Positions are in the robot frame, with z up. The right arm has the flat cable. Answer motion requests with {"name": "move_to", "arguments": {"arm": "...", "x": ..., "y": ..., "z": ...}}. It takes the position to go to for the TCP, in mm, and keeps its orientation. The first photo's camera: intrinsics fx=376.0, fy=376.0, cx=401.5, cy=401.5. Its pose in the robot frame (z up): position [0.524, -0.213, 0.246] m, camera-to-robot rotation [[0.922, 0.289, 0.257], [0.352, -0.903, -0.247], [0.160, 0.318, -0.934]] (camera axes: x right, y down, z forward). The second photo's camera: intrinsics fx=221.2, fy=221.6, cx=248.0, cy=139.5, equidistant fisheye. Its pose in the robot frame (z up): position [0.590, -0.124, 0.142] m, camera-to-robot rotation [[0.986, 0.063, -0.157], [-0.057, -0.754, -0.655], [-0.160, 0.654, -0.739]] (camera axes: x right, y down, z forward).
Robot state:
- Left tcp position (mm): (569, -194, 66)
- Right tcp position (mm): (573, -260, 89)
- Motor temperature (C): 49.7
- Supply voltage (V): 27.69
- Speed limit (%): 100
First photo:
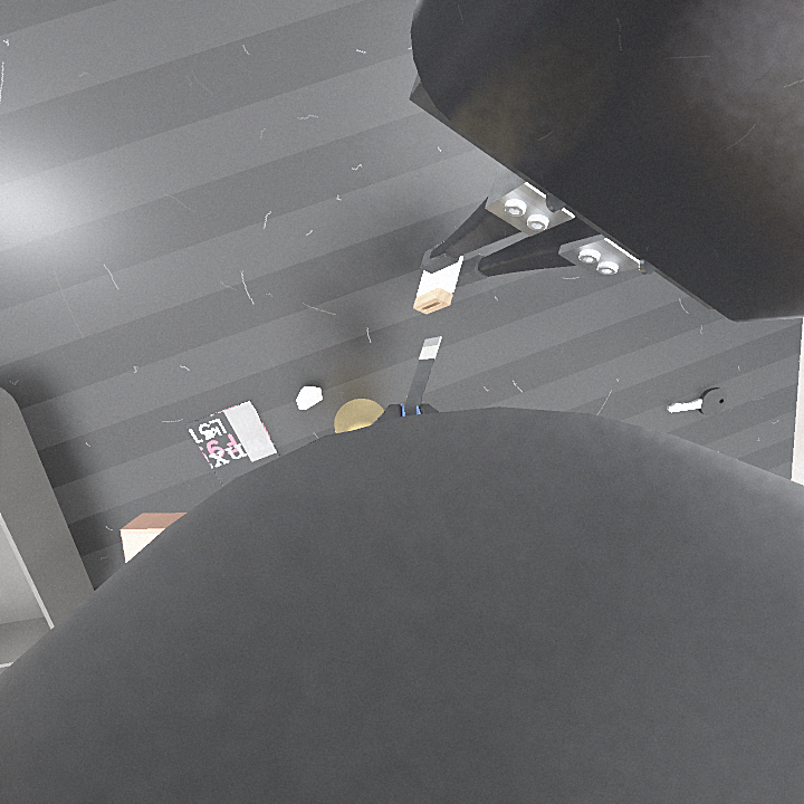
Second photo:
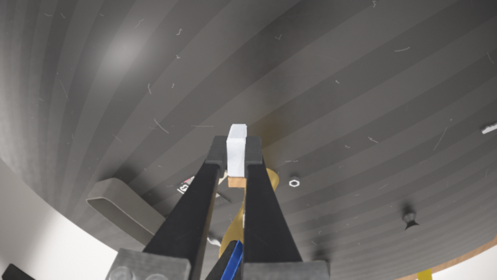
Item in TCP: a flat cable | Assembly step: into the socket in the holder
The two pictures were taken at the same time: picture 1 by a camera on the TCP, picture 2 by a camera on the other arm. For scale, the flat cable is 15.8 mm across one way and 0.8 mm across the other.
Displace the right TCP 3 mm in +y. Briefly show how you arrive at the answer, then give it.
Now at (573, -260, 89)
Move by (0, 3, 0)
x: 573 + 0 = 573
y: -260 + 3 = -257
z: 89 + 0 = 89
Answer: {"name": "move_to", "arguments": {"arm": "right", "x": 573, "y": -257, "z": 89}}
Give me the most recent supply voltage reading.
27.69 V
